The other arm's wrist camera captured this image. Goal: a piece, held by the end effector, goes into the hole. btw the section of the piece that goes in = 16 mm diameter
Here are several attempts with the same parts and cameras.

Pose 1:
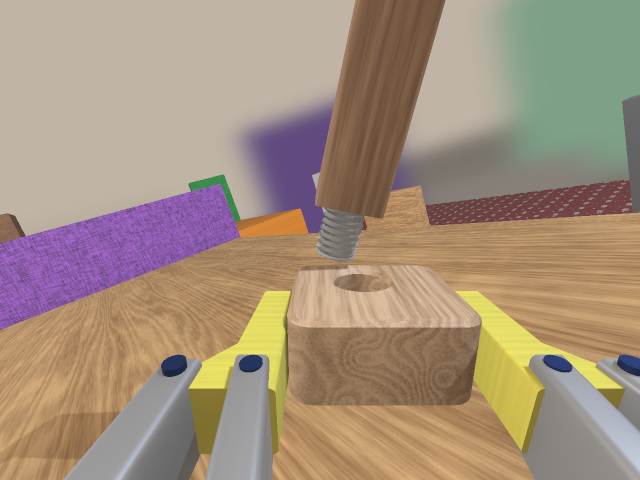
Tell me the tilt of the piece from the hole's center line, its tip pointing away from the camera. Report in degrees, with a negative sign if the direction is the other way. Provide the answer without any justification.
7
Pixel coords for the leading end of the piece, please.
[335, 252]

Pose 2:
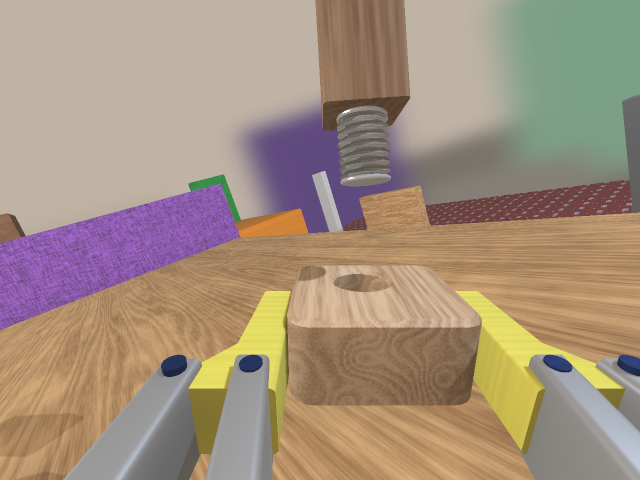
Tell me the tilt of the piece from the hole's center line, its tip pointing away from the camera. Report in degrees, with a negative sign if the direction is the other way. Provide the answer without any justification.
-12
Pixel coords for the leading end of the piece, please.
[365, 182]
